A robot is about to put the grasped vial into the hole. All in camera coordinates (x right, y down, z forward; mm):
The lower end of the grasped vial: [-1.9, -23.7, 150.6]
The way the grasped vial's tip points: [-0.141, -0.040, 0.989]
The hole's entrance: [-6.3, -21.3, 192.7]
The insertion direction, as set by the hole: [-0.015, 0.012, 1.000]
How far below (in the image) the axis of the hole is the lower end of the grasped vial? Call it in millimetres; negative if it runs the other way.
-1.9
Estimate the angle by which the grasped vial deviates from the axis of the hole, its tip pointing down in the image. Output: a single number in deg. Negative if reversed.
-3
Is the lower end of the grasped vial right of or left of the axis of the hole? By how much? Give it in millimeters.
right, 3.8 mm
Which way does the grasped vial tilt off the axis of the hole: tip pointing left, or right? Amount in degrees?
left, 7°
